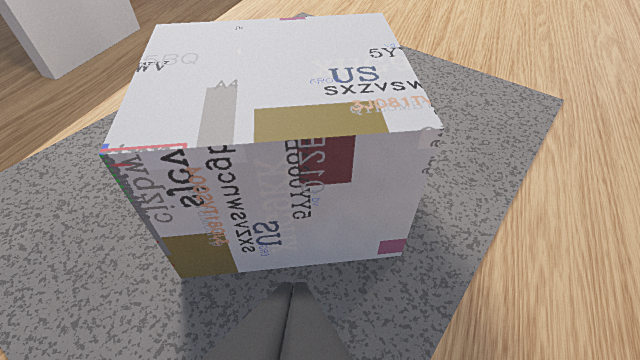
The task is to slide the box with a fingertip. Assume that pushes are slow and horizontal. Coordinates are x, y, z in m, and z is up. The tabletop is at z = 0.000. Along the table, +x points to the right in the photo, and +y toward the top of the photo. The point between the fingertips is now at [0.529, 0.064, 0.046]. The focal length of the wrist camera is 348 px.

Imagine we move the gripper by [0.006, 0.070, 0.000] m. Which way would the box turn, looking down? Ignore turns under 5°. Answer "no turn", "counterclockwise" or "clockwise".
counterclockwise

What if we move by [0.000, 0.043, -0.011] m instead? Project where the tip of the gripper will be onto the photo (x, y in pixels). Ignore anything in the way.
[299, 220]

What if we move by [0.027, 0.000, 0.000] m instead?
[365, 299]

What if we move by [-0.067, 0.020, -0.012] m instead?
[143, 265]

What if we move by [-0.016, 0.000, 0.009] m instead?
[246, 288]

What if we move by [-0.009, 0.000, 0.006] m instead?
[267, 292]

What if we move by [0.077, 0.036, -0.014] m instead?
[463, 236]
